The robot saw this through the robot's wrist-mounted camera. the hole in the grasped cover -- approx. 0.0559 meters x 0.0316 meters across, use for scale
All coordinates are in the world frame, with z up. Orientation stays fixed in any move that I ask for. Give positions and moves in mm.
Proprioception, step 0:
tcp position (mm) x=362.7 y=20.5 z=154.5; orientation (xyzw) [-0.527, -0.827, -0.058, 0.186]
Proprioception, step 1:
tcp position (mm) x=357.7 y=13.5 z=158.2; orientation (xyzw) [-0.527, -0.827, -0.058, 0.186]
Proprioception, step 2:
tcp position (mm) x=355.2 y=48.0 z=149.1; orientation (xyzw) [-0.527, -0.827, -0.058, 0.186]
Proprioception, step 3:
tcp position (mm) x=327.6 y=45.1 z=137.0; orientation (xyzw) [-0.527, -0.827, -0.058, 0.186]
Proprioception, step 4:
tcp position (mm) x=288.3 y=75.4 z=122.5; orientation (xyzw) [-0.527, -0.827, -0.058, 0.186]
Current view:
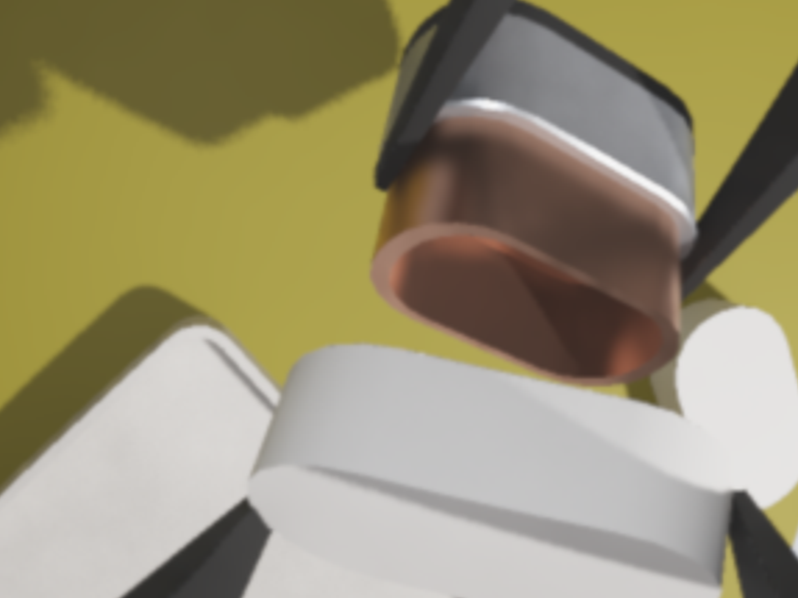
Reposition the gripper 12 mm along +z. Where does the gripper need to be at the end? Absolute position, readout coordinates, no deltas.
x=288.3 y=75.4 z=134.5
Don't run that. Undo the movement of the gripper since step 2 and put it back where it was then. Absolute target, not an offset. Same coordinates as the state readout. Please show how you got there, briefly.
Now at x=288.3 y=75.4 z=122.5
Move by x=66.9 y=-27.4 z=26.6
x: 288.3 + 66.9 = 355.2
y: 75.4 - 27.4 = 48.0
z: 122.5 + 26.6 = 149.1
Final answer: x=355.2 y=48.0 z=149.1
